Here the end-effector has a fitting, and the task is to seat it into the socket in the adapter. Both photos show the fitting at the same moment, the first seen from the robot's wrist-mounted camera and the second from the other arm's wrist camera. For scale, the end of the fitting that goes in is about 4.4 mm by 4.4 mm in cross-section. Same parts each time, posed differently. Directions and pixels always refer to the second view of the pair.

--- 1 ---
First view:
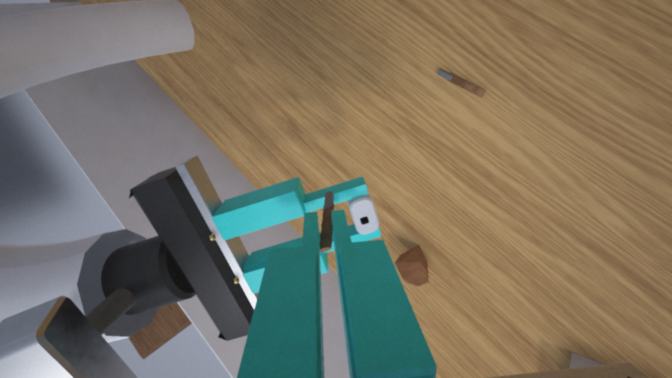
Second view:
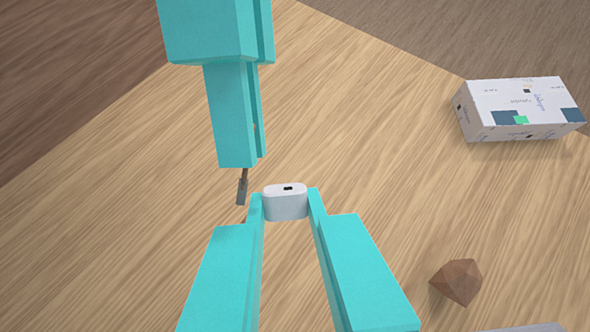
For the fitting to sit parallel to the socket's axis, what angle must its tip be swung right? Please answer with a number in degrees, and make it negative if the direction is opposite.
15

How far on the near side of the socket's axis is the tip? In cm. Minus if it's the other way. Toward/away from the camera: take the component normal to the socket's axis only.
1.26

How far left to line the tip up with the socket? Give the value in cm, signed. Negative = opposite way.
-2.48

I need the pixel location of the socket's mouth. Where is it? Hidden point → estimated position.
(288, 188)

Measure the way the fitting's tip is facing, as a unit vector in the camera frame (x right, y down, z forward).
[-0.22, 0.86, 0.47]

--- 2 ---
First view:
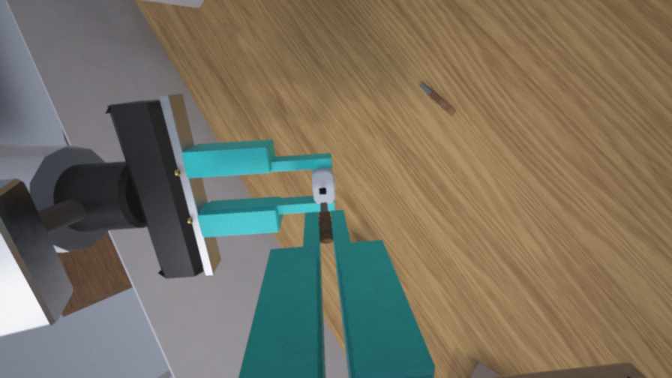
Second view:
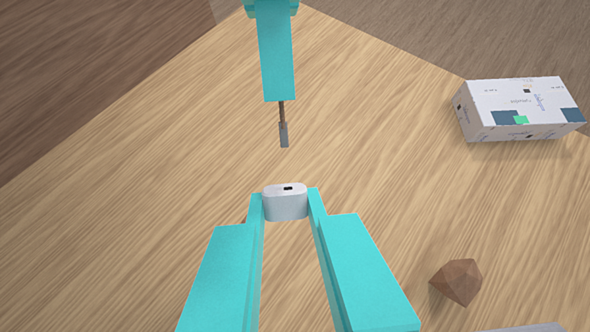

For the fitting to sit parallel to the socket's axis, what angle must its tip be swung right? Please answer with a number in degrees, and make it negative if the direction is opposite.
0

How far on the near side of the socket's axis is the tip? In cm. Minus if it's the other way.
0.00

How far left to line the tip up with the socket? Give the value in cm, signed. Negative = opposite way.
0.00

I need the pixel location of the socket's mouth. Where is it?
(288, 188)

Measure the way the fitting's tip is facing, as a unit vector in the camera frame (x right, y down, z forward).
[0.07, 0.95, 0.32]

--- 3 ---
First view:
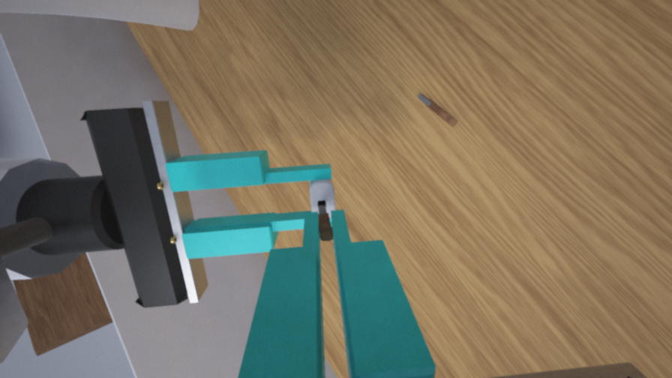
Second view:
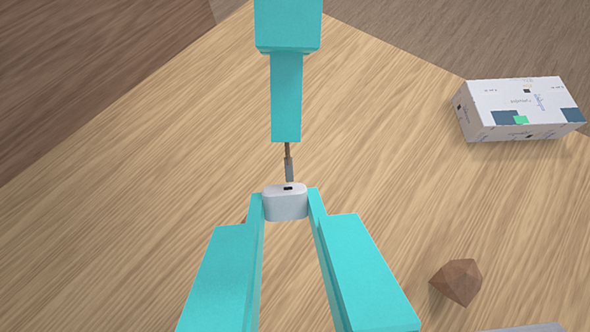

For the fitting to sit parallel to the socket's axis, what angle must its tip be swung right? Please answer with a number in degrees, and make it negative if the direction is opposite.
0

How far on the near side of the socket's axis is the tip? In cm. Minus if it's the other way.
0.02

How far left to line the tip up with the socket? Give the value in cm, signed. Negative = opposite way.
0.12

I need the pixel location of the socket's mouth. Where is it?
(288, 188)

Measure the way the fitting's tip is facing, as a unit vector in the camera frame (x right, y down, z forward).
[0.07, 0.95, 0.31]
